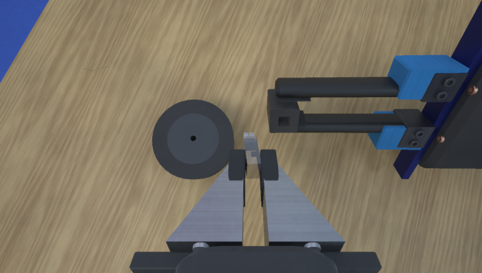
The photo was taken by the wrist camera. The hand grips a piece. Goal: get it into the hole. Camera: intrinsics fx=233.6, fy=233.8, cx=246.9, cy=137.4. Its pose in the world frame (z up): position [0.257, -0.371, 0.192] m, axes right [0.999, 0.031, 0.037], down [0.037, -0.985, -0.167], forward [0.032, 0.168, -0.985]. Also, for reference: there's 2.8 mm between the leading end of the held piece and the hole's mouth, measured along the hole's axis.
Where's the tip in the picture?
(248, 136)
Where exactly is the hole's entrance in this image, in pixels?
(284, 121)
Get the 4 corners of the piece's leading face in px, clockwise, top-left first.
(243, 132), (253, 132), (253, 140), (243, 140)
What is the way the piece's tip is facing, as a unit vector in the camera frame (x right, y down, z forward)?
[-0.09, -0.64, 0.76]
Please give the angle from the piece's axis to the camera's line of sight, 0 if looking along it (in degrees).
40 degrees
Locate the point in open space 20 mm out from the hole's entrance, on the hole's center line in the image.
(288, 144)
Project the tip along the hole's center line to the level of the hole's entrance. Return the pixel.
(248, 133)
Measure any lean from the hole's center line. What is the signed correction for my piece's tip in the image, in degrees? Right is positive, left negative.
5°
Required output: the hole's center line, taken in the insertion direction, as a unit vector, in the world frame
[0.00, 0.76, -0.65]
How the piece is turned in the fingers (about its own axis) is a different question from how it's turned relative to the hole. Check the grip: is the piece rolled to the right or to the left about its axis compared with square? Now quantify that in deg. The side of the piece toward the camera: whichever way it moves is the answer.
Hard to tell from this view: probably between 6 degrees left and 22 degrees right. A closer look or another angle would help.
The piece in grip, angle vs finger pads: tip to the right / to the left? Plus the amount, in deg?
left, 5 degrees
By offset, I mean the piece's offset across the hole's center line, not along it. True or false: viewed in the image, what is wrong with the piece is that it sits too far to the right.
False
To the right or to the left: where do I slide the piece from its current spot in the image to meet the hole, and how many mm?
To the right, 21.7 mm
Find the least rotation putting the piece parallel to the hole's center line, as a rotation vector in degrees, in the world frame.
[0, -3, -4]
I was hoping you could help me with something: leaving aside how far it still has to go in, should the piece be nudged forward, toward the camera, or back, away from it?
forward
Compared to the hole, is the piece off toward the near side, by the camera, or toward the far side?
Toward the far side, 6.2 mm.
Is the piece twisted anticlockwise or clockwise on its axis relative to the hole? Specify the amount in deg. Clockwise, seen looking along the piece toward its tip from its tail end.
Hard to tell from this view: probably between 15 degrees clockwise and 14 degrees anticlockwise. I'd look again from closer, or from another side.
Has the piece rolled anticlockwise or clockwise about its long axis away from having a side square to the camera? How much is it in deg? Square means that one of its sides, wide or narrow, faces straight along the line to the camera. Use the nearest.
Unclear from this view: probably between 22 degrees clockwise and 7 degrees anticlockwise. A closer look or another angle would help.
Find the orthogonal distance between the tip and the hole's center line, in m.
0.0226 m
